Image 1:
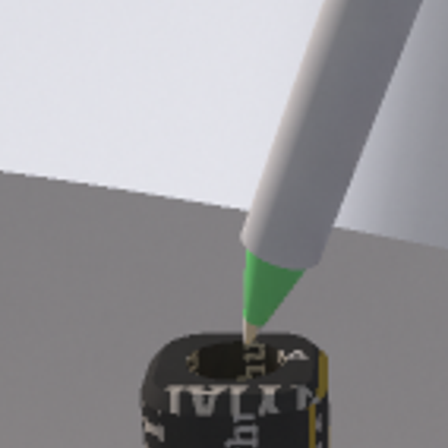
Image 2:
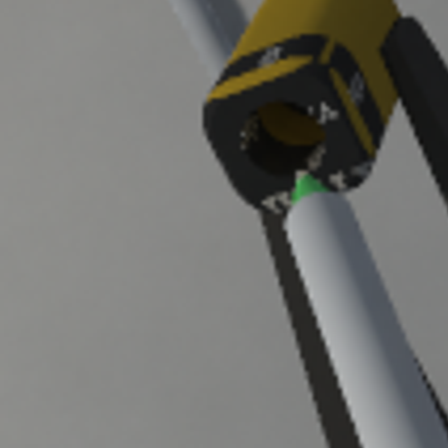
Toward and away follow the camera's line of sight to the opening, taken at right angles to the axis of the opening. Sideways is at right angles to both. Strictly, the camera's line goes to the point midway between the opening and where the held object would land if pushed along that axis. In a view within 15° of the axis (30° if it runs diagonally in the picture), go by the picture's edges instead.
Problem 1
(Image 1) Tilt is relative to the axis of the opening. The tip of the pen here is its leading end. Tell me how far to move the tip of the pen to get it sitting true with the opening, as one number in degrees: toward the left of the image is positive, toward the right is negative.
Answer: -18°
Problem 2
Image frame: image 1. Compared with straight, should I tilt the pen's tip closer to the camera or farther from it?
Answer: Closer to the camera.
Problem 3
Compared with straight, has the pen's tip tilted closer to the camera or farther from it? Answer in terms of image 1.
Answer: Farther from the camera.
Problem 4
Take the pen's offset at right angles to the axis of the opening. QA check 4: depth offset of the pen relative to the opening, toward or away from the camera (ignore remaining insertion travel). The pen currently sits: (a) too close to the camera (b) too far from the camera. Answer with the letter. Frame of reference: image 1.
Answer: a
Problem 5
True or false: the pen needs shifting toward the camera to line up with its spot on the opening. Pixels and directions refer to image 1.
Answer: False
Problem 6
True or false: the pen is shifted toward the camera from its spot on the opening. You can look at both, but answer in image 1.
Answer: True
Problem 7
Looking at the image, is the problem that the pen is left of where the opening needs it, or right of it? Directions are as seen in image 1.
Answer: It's right of it.
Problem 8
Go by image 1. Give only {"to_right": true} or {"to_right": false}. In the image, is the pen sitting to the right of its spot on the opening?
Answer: {"to_right": true}
